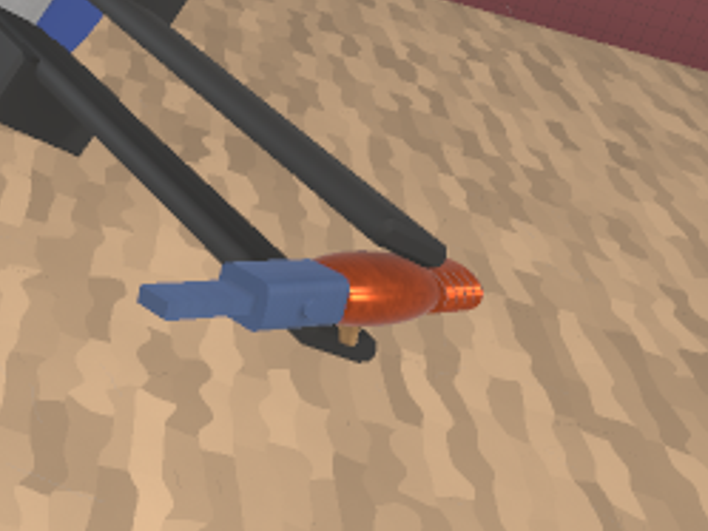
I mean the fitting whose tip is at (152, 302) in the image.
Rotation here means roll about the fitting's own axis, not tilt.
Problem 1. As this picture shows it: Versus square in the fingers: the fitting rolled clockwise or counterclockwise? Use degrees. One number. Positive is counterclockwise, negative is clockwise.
14
